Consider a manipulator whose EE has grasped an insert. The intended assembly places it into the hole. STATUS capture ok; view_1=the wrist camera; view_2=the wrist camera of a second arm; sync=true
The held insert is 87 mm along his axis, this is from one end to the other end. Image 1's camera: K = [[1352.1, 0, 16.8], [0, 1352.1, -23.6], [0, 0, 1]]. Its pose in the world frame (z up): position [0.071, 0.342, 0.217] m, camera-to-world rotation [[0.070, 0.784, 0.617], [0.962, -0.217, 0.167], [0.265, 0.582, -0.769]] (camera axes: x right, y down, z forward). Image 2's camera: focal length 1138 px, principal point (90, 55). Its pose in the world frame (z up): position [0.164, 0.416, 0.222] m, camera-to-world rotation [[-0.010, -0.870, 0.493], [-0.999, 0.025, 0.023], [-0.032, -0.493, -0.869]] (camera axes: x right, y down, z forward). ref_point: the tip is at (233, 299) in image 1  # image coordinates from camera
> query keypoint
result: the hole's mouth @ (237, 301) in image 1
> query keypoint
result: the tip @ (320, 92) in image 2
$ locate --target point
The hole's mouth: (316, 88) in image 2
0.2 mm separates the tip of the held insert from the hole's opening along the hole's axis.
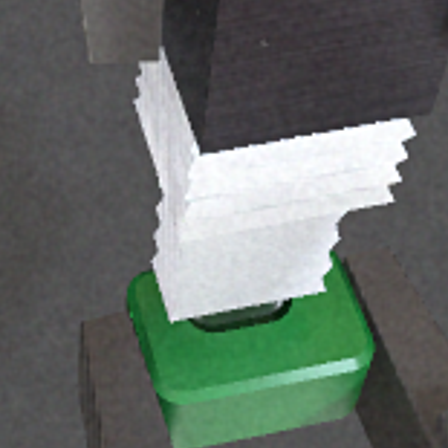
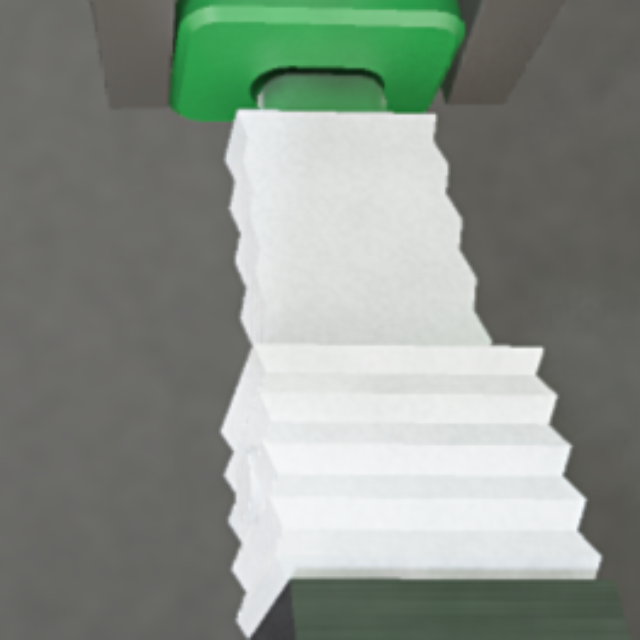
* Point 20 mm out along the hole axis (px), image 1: (251, 222)
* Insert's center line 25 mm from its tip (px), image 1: (251, 199)
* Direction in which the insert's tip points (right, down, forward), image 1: [0.03, 0.68, 0.73]
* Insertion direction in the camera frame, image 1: [0.03, 0.68, 0.73]
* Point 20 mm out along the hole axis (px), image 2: (341, 243)
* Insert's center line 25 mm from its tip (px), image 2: (353, 290)
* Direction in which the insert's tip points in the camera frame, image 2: [-0.01, -0.78, 0.63]
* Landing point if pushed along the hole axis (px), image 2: (319, 90)
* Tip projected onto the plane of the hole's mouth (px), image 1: (233, 299)
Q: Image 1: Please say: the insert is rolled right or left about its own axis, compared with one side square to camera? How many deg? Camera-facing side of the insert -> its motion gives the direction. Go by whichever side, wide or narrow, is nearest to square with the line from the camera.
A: 26 degrees right
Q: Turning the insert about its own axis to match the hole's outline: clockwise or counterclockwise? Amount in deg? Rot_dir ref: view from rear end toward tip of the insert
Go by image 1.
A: 0 degrees
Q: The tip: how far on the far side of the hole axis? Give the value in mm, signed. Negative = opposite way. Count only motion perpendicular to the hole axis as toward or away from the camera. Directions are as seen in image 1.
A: 0
